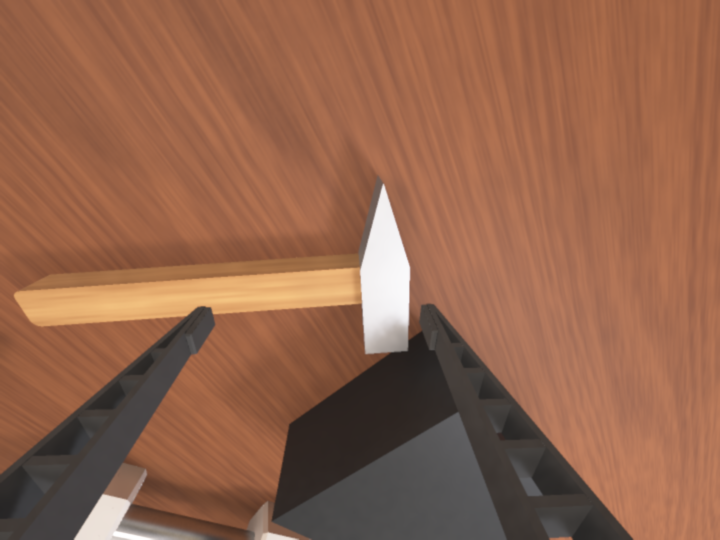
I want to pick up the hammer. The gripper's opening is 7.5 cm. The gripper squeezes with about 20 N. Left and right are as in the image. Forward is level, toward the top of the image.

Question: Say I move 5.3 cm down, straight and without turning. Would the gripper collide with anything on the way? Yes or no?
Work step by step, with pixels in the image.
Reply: Path of the gripper's tip: [318, 314] to [326, 255]
Height above the table: 6.0 cm to 0.7 cm
After 3.7 cm, a finger hits the hammer at [404, 262].
Answer: Yes

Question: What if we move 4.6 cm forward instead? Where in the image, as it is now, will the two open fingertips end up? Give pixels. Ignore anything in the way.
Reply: [179, 185] and [433, 187]

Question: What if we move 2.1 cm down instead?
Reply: [233, 287] and [409, 285]

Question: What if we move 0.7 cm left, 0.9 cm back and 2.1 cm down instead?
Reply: [220, 305] and [391, 303]

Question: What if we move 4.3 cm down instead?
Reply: [248, 264] and [400, 263]

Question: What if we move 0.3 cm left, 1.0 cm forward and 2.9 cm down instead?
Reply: [227, 257] and [399, 256]

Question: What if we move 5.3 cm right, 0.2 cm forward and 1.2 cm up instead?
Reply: [361, 327] and [582, 324]

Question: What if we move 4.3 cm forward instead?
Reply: [181, 193] and [432, 195]
